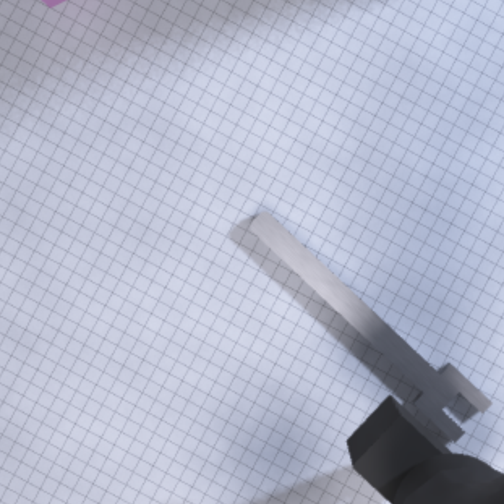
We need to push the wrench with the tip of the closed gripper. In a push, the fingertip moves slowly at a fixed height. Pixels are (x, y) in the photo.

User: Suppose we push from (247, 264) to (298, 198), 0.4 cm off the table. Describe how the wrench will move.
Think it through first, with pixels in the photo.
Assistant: In the photo, it goes mostly up.
The center of mass is at (374, 329).
The push's line passes left of the center of mass.
Pushing up, left of the center of mass, turns it clockwise.
Answer: It slides, and turns clockwise by about 20° (seen from above).
